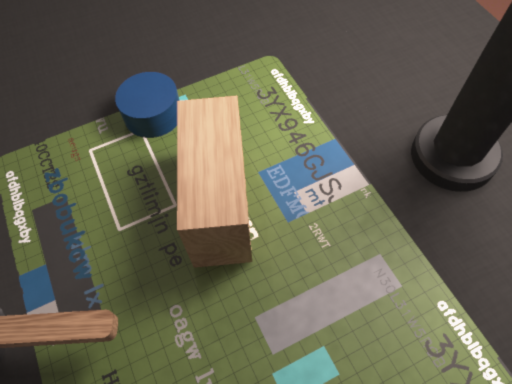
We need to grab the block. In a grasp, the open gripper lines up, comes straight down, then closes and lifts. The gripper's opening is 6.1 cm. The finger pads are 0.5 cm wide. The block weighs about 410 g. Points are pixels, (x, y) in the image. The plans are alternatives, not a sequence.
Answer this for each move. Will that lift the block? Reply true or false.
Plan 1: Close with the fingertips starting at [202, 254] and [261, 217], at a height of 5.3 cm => false
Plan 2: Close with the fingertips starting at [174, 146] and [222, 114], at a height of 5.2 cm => false
